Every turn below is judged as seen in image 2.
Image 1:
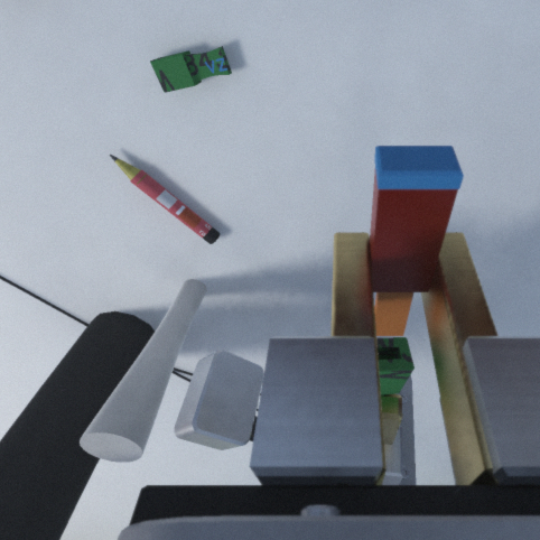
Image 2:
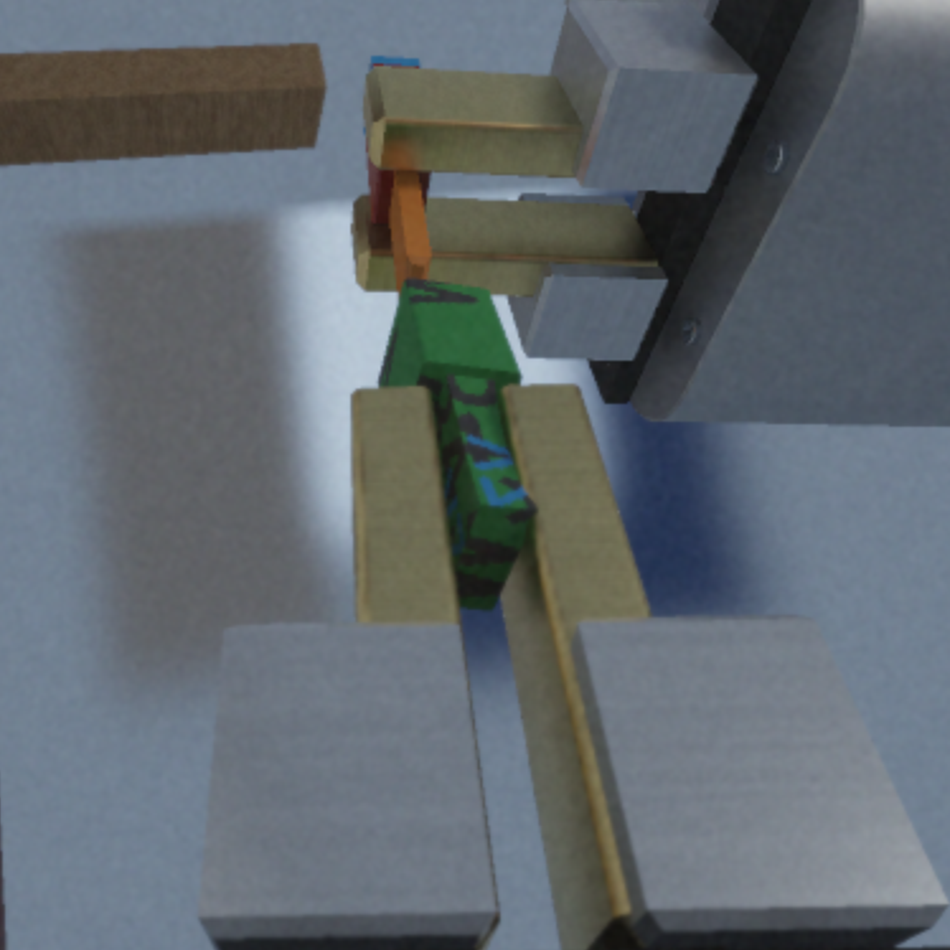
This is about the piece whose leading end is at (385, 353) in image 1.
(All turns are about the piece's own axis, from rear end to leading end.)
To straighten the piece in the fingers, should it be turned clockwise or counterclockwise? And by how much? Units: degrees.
counterclockwise, 11.4 deg
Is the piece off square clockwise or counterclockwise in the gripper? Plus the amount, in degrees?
clockwise, 11.4 deg
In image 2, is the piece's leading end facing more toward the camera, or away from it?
away
